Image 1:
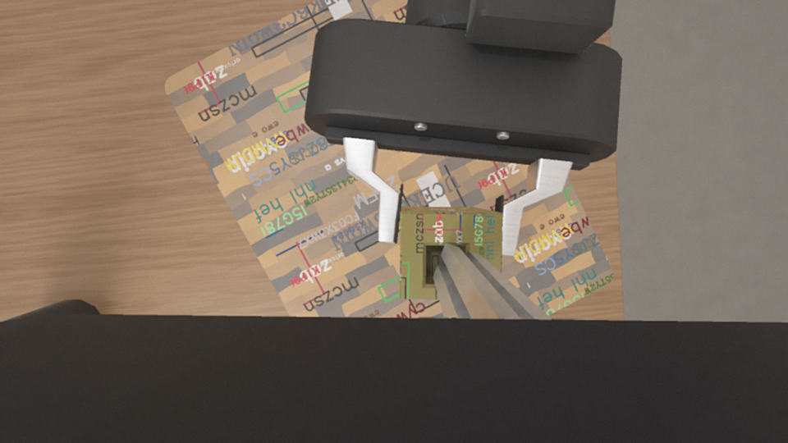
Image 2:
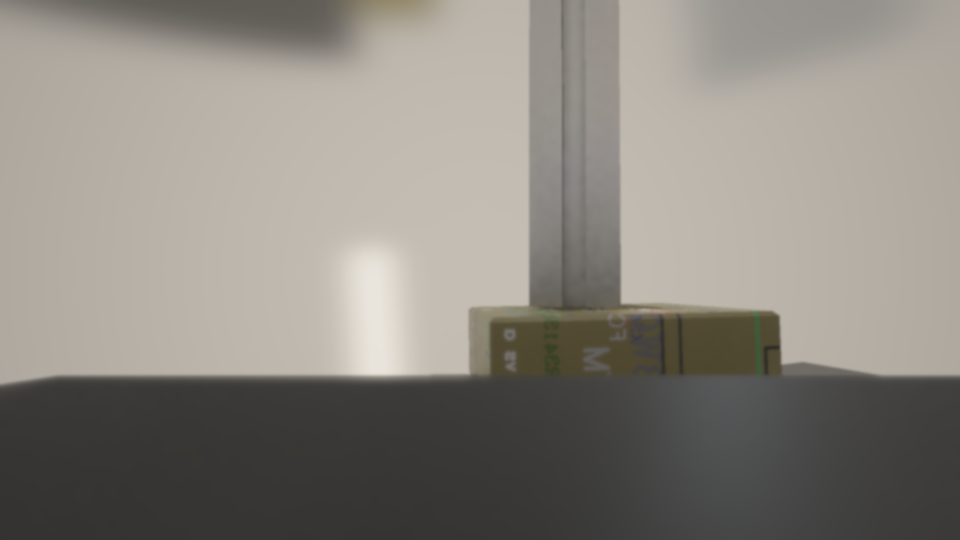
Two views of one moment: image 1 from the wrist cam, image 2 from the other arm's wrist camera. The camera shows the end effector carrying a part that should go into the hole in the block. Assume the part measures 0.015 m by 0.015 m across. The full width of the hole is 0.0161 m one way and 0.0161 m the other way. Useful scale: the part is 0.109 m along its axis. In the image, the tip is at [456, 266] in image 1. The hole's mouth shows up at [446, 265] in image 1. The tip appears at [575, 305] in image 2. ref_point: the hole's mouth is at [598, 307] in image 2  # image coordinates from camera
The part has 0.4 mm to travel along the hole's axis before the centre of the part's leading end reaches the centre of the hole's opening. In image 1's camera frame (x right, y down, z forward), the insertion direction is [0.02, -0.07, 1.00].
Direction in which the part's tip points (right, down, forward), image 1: [0.04, -0.08, 1.00]
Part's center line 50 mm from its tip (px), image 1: [478, 300]
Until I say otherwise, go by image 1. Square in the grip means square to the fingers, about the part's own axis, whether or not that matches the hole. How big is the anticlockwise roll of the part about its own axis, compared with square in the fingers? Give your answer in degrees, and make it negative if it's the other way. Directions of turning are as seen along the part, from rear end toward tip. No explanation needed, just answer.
-19
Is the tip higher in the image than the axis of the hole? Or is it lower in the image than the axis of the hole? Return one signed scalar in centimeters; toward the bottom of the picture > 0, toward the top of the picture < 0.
0.01
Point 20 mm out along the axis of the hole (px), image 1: [452, 276]
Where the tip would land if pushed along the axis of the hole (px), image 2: [575, 307]
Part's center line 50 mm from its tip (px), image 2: [574, 34]
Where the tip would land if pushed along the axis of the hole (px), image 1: [456, 265]
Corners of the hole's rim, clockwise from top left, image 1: [426, 245], [466, 246], [465, 285], [425, 285]
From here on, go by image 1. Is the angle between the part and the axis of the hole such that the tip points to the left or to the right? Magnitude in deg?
Right, 1 degree
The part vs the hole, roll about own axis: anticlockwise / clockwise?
Clockwise
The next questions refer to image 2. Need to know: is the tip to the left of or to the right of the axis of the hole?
Left
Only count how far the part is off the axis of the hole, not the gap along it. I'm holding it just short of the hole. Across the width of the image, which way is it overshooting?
To the left.
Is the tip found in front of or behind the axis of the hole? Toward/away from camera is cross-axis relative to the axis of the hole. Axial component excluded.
In front
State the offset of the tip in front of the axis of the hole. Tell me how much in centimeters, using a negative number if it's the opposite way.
0.13
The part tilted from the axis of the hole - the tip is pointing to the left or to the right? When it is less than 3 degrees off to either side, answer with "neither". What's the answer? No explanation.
neither
